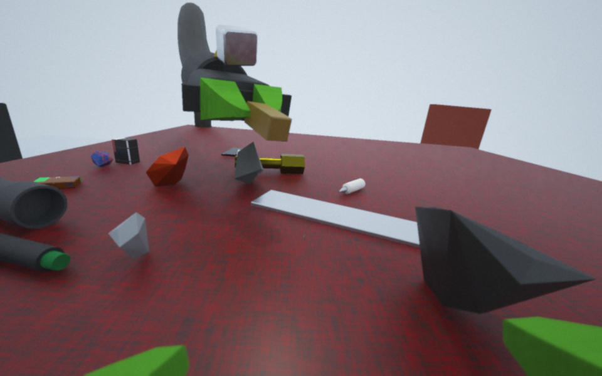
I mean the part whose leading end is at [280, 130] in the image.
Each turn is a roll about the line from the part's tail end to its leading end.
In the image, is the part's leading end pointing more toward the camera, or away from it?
Toward
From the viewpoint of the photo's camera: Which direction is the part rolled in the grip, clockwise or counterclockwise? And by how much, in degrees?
Clockwise, 4 deg
